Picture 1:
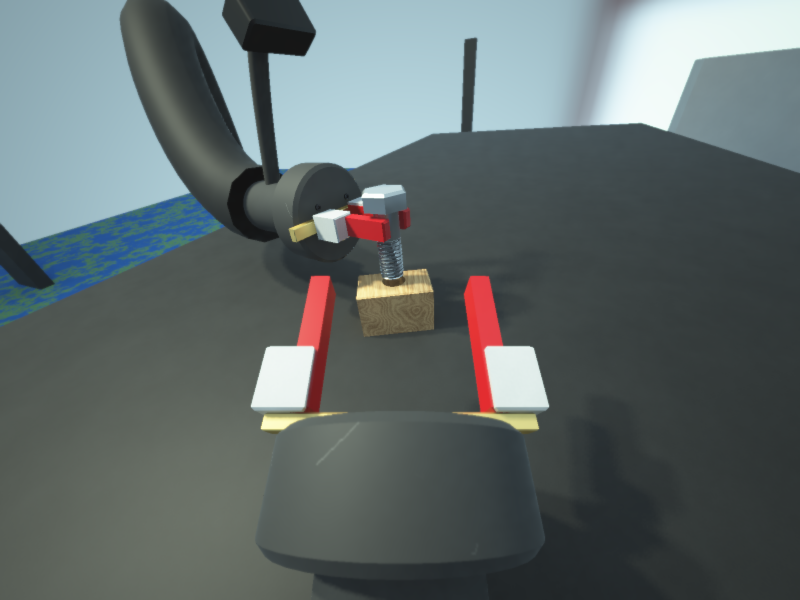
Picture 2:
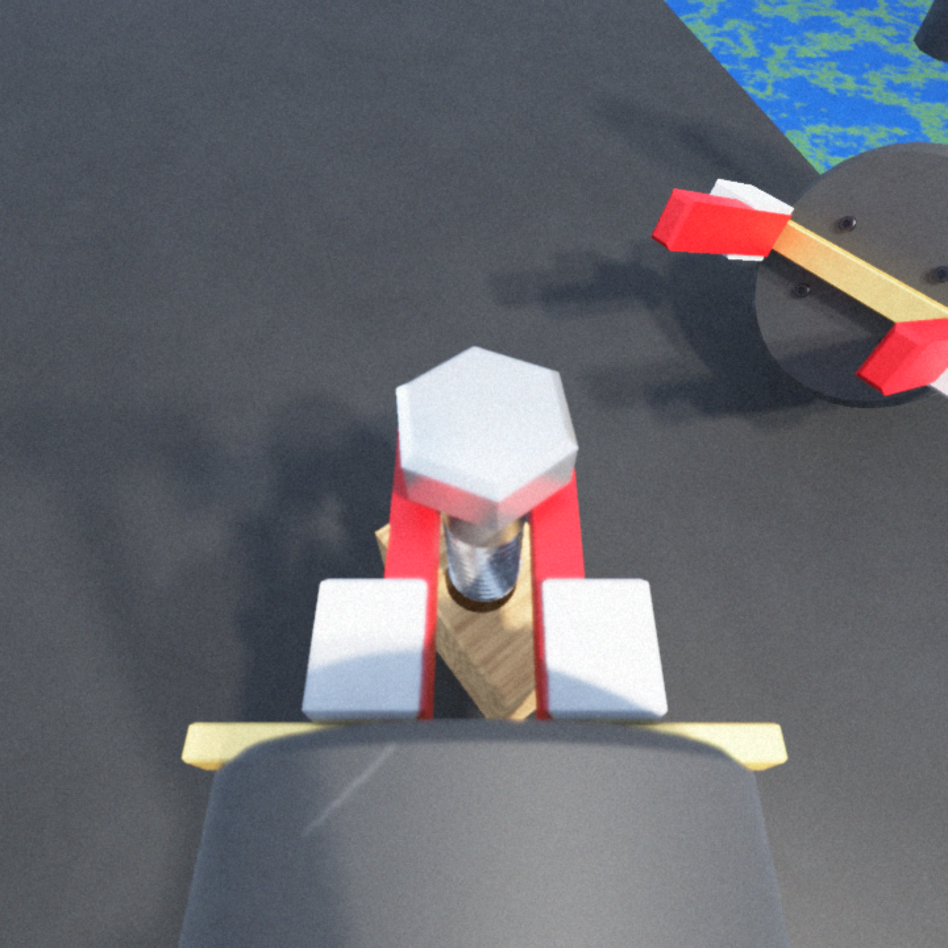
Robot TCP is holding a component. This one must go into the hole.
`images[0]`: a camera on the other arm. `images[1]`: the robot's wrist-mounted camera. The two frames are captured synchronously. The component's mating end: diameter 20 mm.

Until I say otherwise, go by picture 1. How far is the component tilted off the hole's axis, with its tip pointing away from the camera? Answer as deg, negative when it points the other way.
-1

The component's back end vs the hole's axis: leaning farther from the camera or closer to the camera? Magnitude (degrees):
Farther, 1 degree
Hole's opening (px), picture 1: [393, 280]
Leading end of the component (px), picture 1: [392, 274]
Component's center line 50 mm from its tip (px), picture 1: [386, 217]
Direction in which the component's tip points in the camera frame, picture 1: [0.08, 0.83, 0.55]
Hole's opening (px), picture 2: [481, 578]
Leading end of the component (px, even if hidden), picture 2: [484, 569]
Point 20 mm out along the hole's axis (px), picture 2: [482, 546]
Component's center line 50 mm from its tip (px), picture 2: [484, 472]
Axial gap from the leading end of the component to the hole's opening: 6.2 mm
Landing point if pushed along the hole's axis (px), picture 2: [484, 578]
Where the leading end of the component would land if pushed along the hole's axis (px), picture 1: [393, 280]

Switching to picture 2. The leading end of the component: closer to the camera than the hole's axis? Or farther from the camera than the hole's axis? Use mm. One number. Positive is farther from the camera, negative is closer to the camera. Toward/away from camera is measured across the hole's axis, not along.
0.0

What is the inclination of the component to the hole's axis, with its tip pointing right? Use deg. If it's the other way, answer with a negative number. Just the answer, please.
1
